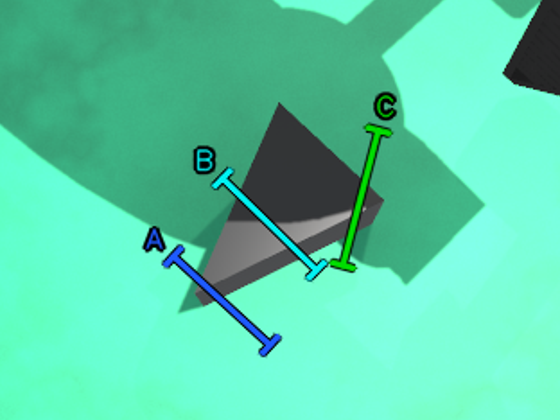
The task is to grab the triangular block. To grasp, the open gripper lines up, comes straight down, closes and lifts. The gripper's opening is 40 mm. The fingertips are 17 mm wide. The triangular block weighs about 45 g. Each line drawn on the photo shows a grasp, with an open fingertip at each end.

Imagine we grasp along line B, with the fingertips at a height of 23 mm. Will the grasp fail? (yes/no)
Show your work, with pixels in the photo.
Open fingertips: [222, 178] and [316, 270]
Way in: clear.
The fingers overlap it by 19 mm from their tips.
Width at the pads: 30 mm
Once gripped, the pads press on it about 20° from head-on.
Weight: about 45 g
Center of mass: [285, 210], 6 mm horizontally from the middle of where it's gripped
The pads can hold that.
Answer: no
